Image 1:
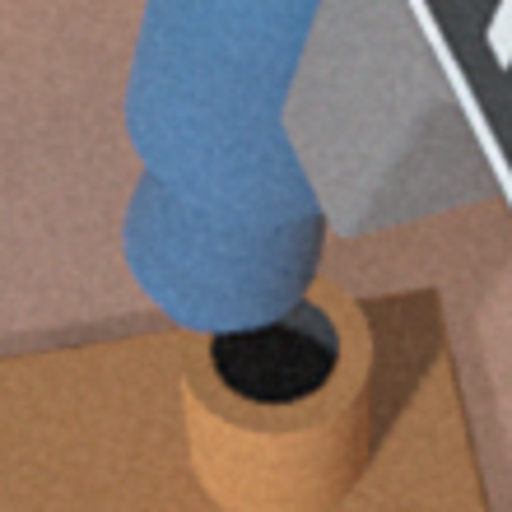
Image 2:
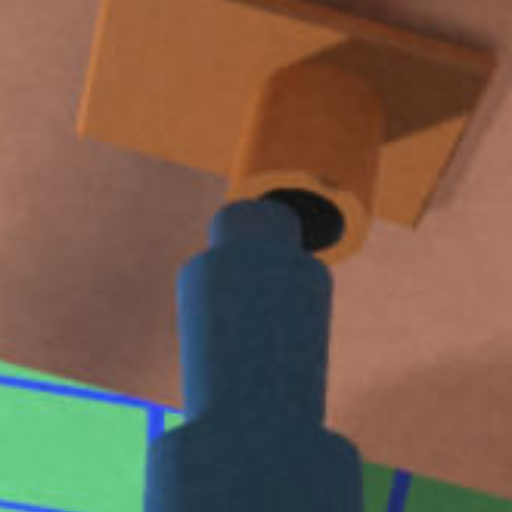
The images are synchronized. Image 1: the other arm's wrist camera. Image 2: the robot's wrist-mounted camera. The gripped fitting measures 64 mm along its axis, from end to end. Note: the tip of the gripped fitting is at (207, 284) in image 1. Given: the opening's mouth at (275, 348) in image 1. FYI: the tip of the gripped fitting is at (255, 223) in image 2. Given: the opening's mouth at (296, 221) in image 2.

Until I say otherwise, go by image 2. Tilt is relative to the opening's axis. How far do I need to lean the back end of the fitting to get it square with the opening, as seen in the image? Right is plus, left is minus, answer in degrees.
-10°
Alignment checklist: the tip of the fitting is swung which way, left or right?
left
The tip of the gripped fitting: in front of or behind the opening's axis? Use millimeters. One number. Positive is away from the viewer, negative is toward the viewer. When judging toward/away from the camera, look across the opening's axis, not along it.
-4
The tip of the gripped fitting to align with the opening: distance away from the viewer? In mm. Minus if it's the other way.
4
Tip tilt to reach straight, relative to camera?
6° away from the camera.
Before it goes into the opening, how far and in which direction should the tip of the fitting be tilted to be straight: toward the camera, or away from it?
6° away from the camera
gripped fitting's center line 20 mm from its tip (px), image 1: (248, 156)
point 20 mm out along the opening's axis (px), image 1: (269, 215)
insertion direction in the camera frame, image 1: [0.00, 0.48, 0.88]
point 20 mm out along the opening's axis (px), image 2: (267, 373)
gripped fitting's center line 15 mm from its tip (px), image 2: (254, 352)
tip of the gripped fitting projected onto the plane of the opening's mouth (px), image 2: (263, 186)
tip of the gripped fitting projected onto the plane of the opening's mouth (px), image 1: (210, 316)
